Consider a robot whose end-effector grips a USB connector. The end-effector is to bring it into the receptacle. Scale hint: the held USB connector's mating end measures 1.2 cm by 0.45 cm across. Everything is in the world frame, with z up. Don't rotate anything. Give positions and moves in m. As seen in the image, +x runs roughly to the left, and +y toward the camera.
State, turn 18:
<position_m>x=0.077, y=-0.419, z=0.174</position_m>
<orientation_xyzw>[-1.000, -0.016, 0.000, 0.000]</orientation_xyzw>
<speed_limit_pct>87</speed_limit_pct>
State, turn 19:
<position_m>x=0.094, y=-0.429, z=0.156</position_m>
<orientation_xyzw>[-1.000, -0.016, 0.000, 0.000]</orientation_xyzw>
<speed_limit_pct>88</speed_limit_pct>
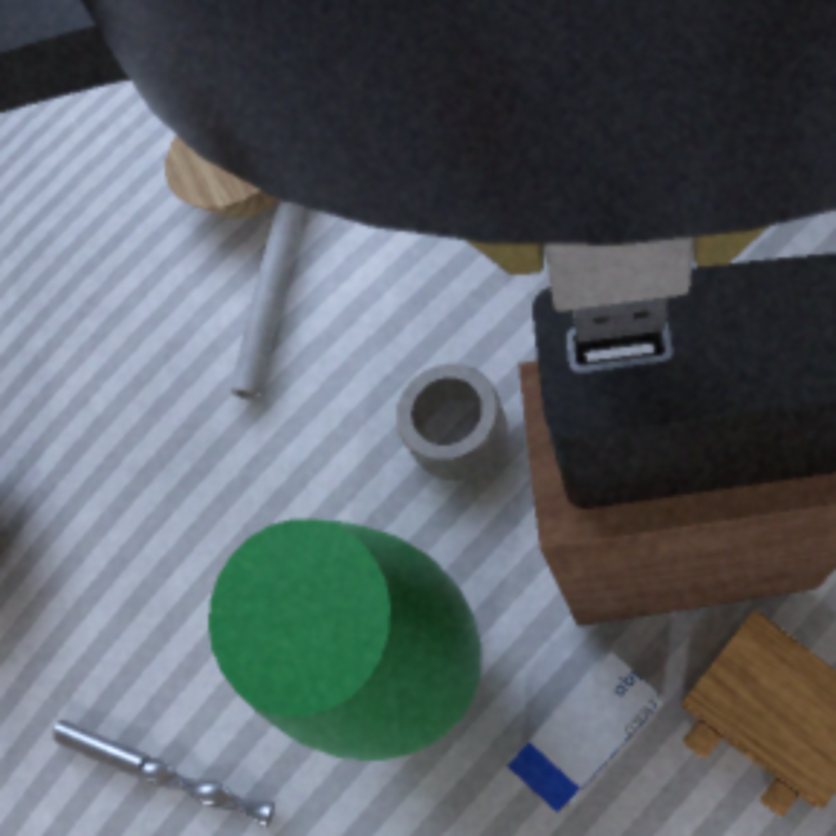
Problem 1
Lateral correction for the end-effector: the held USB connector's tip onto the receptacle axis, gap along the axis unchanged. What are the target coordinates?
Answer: x=0.094, y=-0.429, z=0.156
